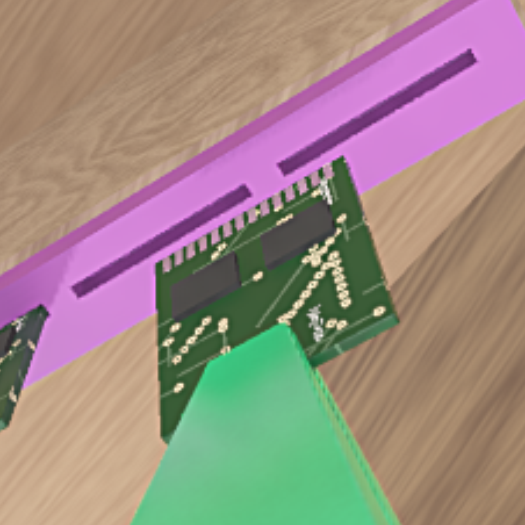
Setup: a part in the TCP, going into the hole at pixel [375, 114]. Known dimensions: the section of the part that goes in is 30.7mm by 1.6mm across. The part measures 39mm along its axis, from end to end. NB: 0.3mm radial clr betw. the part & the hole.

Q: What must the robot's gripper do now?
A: Swing the part's back end 4° left and 9° closer to the camera, pivoting on its leading end. Shift the part 19.2 mm right and 8.9 mm closer to the camera. Then slide it straight in.

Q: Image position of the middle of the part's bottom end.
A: [249, 213]

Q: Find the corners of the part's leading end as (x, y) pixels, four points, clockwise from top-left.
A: [154, 262], [343, 154], [348, 162], [160, 270]

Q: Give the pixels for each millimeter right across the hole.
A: 7.1

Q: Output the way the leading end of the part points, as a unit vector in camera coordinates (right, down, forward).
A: [-0.09, -0.58, 0.81]

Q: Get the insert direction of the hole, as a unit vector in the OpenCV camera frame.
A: [0.00, -0.47, 0.88]

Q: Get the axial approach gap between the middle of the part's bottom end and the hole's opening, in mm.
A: 8.8 mm

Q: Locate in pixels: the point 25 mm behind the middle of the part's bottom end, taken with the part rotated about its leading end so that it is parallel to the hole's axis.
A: [248, 290]

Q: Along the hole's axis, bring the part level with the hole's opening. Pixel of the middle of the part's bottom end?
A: [249, 191]

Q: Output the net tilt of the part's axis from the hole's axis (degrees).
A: 9°
